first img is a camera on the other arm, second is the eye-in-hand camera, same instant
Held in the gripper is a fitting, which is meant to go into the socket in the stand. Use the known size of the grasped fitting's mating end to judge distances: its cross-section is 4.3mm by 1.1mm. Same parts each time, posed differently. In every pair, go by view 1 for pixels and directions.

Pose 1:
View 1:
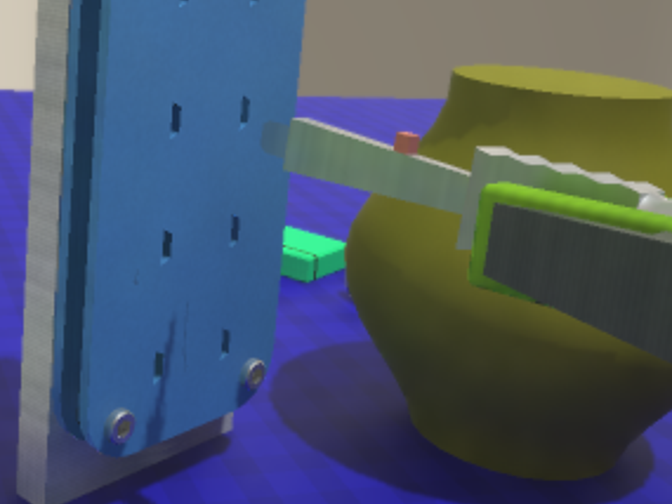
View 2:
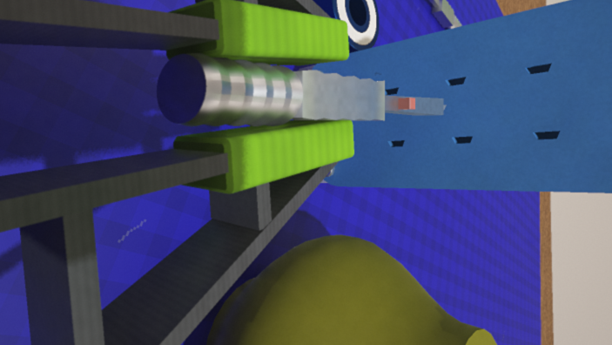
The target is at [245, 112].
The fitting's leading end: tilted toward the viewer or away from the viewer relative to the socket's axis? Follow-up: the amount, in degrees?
Away, 3.0 deg
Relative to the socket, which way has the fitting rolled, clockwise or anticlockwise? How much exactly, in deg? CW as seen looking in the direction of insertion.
Clockwise, 5.2 deg
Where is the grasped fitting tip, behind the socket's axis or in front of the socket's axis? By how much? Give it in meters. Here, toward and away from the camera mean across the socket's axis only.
In front, 0.0078 m
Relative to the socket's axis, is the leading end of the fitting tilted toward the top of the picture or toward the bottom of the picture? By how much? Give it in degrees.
Up, 2.0 deg
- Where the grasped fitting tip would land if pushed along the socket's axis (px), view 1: [206, 120]
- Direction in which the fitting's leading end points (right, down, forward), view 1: [-0.66, -0.21, 0.72]

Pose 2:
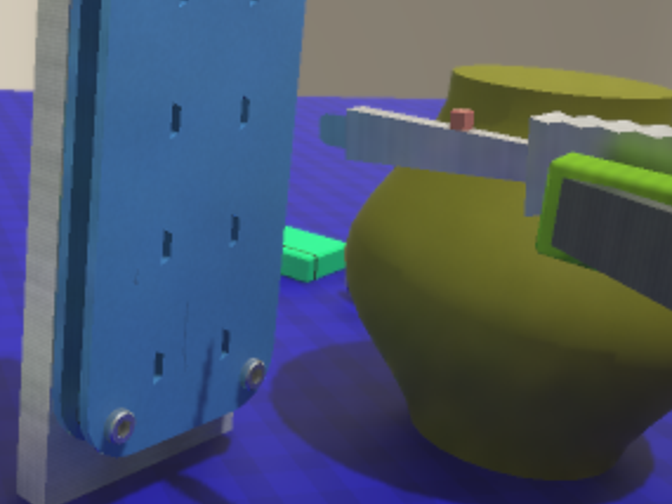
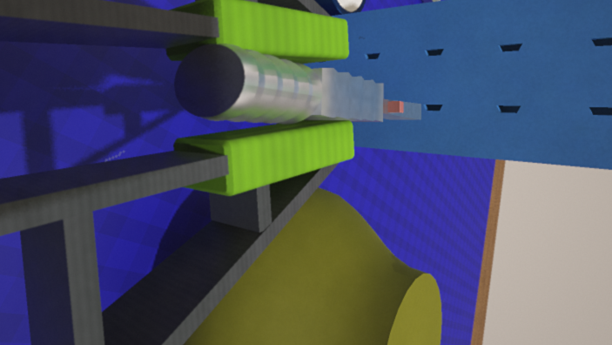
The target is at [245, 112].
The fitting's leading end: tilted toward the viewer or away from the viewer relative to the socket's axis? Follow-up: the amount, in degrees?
Away, 5.1 deg
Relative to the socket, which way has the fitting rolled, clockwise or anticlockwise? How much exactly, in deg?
Anticlockwise, 2.5 deg
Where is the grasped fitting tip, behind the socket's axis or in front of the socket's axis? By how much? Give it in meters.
Behind, 0.0011 m
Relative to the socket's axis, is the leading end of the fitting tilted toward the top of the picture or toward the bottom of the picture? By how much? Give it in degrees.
Down, 2.5 deg
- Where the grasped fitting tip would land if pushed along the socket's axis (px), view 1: [250, 111]
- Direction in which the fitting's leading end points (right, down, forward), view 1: [-0.65, -0.13, 0.75]

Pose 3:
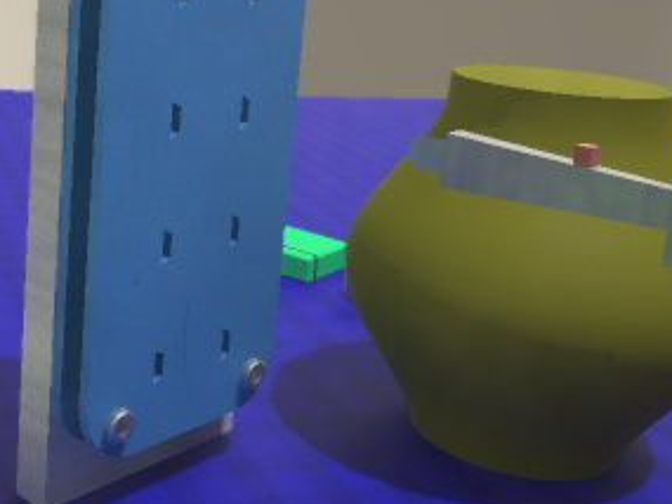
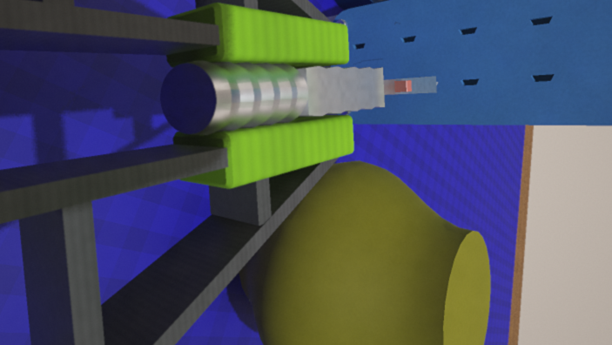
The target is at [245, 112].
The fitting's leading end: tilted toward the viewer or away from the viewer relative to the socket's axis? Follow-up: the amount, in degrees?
0.0 deg
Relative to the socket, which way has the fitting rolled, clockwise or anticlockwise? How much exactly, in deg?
0.0 deg
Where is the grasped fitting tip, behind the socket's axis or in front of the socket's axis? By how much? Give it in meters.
0.0000 m
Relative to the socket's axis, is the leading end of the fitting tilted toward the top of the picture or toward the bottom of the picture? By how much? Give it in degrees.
0.0 deg
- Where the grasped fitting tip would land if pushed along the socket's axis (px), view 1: [245, 112]
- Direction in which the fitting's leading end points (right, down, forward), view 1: [-0.71, -0.18, 0.68]

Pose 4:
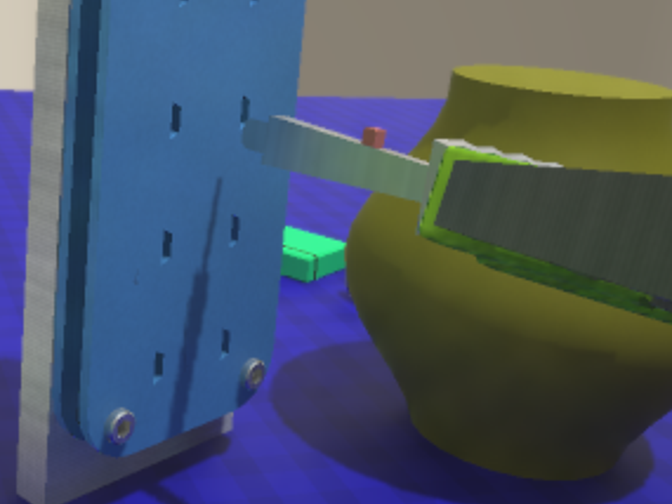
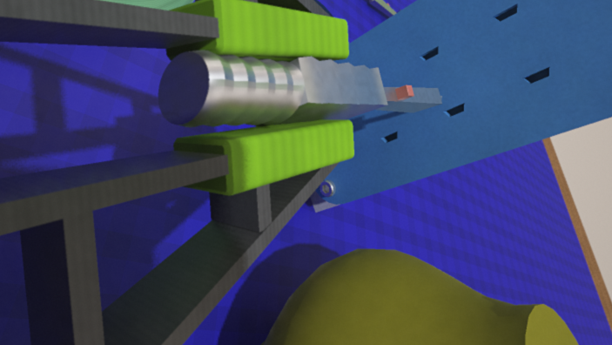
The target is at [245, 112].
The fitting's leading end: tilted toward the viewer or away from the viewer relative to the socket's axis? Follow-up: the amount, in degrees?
Away, 4.4 deg
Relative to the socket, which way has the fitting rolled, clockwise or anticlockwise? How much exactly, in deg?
Clockwise, 6.4 deg
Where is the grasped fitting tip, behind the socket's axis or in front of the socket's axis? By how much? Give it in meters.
In front, 0.0028 m
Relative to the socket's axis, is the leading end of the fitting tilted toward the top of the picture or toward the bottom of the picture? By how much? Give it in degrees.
Up, 1.5 deg
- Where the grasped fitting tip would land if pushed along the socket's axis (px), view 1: [228, 127]
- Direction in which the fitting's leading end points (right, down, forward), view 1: [-0.65, -0.20, 0.74]
